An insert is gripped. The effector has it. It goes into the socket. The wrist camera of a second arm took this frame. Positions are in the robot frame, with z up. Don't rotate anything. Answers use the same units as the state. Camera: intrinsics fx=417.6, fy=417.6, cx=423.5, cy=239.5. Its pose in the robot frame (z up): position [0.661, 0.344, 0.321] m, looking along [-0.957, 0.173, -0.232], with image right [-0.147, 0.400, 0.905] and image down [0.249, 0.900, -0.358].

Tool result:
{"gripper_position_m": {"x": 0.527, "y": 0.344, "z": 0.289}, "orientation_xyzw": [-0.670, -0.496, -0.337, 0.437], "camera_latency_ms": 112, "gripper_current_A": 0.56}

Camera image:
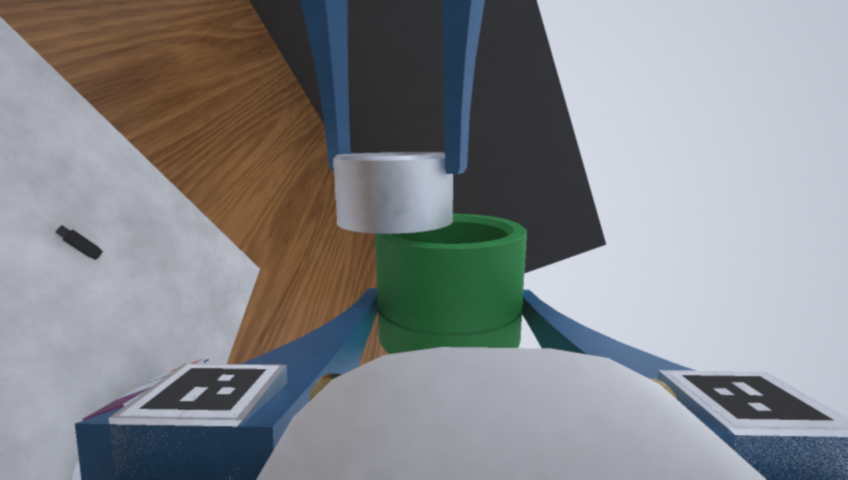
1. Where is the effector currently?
{"x": 0.527, "y": 0.344, "z": 0.289}
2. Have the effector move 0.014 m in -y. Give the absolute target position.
{"x": 0.527, "y": 0.330, "z": 0.289}
